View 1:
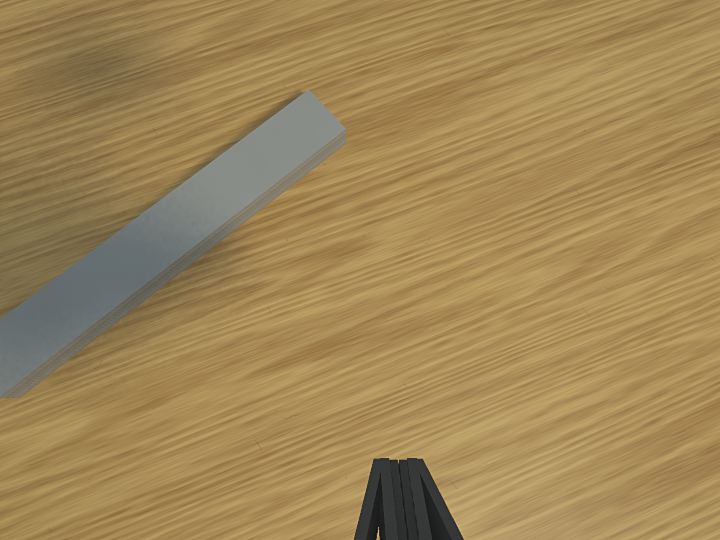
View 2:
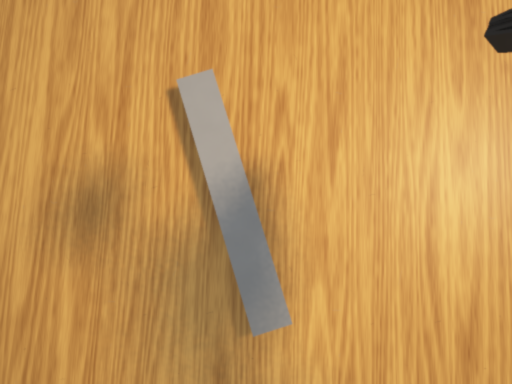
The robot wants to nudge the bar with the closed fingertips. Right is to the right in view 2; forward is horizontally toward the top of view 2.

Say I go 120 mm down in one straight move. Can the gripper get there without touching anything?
Yes
